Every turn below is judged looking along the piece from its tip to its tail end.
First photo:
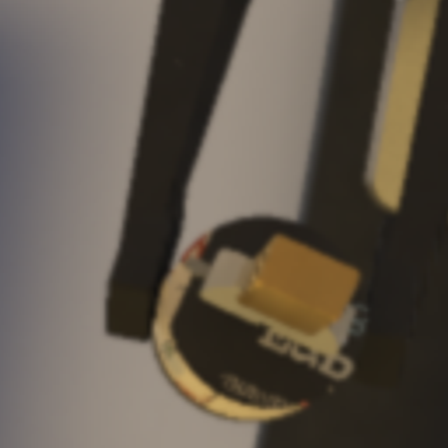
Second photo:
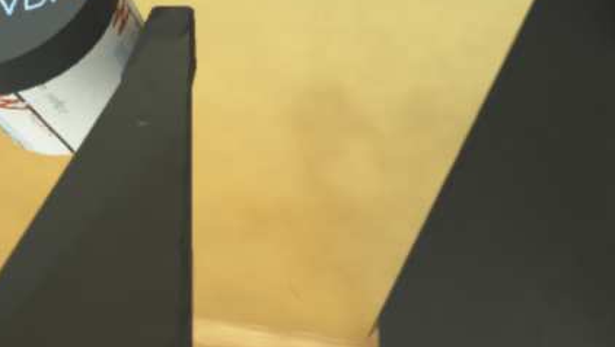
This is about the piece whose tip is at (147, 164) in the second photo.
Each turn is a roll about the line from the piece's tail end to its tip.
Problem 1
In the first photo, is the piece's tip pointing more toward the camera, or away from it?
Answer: toward

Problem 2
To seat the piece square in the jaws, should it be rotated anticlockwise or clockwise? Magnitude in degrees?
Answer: anticlockwise, 13°

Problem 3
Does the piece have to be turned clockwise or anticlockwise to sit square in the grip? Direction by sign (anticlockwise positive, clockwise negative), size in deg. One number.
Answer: 13

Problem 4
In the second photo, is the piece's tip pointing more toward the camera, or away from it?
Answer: away
